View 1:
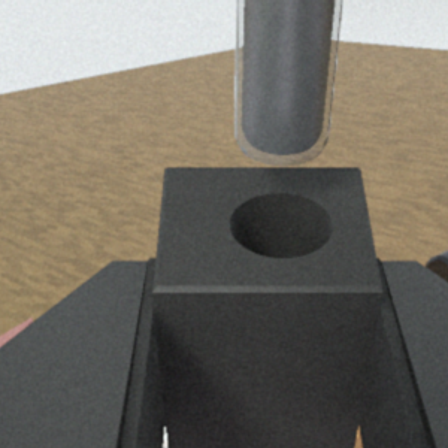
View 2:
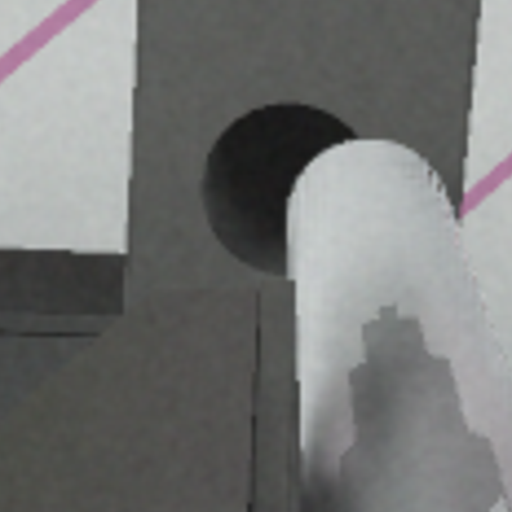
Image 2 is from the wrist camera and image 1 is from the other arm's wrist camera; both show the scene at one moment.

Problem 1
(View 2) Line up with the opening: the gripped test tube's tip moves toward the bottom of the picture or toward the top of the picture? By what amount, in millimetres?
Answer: 0 mm
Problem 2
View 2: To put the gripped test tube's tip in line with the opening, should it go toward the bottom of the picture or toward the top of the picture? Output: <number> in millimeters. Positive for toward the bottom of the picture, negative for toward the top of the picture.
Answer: 0
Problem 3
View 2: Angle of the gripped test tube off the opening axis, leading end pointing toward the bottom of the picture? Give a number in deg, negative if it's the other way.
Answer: -1
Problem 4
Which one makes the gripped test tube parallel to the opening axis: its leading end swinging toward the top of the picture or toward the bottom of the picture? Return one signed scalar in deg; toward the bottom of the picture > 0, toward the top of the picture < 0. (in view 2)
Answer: 1
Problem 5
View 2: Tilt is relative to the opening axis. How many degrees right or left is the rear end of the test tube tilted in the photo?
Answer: 2° right.
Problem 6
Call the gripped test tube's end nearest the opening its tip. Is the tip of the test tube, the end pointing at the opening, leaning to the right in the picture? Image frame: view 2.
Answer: No
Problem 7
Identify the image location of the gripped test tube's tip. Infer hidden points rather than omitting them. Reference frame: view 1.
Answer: (281, 142)
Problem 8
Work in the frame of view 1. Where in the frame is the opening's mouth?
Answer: (281, 224)
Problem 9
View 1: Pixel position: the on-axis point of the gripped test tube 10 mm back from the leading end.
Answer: (287, 42)
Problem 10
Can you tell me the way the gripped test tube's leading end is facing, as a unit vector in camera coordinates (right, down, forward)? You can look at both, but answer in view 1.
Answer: [-0.01, 0.70, 0.71]
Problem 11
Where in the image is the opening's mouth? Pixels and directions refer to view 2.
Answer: (289, 190)
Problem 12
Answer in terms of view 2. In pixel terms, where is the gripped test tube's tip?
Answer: (368, 216)
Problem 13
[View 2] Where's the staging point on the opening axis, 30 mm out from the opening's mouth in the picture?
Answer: (275, 311)
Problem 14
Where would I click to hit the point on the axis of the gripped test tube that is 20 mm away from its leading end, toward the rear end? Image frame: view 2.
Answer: (385, 304)
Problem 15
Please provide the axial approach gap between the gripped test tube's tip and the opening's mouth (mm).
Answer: 6
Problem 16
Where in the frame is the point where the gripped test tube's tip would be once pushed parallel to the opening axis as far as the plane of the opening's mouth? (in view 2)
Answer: (367, 195)
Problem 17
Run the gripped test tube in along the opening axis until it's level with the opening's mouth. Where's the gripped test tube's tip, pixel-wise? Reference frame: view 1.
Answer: (278, 196)
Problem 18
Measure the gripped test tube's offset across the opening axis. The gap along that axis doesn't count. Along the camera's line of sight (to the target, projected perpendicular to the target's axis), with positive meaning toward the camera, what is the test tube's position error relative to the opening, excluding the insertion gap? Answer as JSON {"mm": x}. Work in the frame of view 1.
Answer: {"mm": -5}
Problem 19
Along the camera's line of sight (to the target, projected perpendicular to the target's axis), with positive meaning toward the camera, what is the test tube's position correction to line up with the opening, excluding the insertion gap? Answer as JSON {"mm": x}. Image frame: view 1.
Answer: {"mm": 5}
